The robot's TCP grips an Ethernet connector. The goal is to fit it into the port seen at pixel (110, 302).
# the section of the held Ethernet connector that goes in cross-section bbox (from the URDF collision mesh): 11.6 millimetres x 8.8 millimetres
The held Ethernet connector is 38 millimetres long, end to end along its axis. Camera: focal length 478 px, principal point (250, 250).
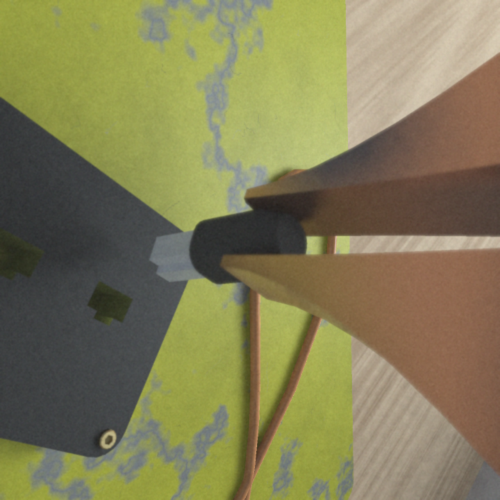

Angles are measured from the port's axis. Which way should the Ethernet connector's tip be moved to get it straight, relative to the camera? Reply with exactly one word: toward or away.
away
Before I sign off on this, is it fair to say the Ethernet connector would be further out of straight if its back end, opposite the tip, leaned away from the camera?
Yes
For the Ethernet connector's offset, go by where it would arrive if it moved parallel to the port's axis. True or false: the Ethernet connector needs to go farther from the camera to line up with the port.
False
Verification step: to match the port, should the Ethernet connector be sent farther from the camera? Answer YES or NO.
NO
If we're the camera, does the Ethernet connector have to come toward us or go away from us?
toward us
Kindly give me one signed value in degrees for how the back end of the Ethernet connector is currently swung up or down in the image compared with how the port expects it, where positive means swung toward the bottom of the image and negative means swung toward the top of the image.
-9°
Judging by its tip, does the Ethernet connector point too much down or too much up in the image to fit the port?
down
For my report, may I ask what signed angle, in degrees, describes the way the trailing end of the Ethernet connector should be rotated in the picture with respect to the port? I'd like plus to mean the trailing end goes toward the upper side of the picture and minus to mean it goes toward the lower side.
-9°
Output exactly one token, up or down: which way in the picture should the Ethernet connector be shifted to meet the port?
down
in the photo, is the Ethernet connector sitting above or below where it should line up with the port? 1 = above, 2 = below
1
